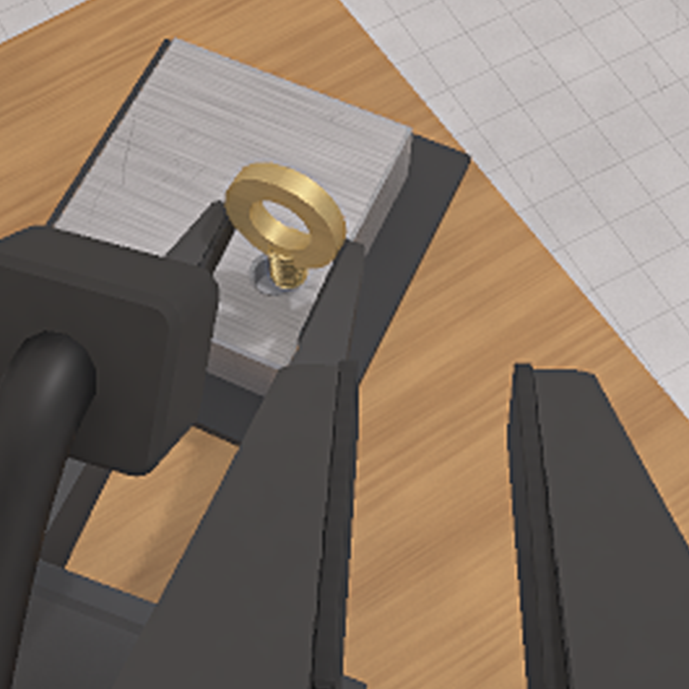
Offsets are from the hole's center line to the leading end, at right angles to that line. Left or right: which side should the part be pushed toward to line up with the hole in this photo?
left
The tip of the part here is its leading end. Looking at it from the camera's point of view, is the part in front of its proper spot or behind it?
front
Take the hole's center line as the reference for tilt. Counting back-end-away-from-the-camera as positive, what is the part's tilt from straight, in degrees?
6 degrees
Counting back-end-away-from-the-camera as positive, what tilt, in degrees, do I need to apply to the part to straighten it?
-6 degrees
